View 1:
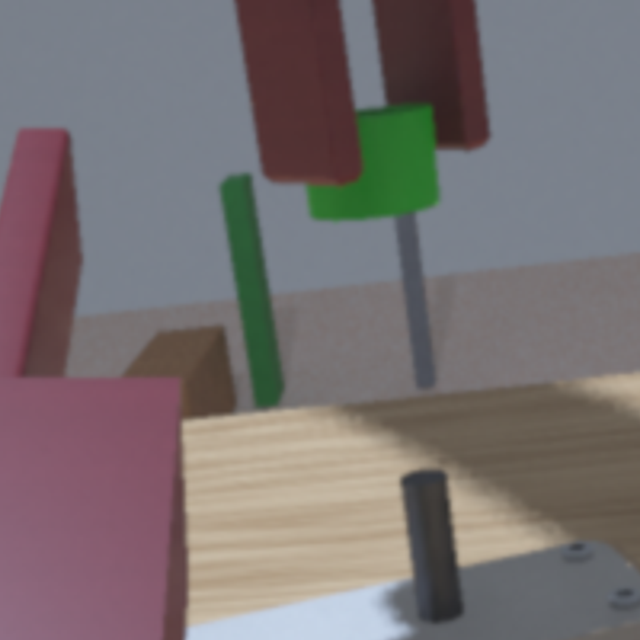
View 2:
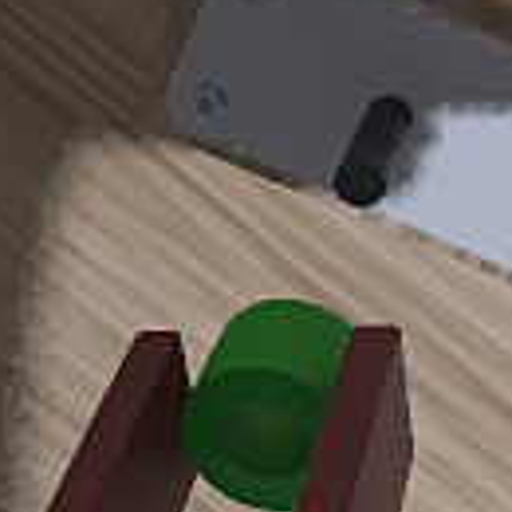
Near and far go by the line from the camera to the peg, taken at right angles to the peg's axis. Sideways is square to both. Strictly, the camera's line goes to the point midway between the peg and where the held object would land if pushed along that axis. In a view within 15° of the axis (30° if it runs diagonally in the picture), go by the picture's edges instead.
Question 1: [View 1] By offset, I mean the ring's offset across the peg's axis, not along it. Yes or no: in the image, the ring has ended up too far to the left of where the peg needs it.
Yes
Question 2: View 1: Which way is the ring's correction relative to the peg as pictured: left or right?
Right
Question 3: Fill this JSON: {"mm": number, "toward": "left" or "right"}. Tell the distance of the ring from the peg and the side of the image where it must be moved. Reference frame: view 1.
{"mm": 2, "toward": "right"}
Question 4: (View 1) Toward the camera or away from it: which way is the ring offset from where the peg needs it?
Away
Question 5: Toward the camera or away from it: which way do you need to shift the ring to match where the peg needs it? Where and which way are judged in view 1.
Toward
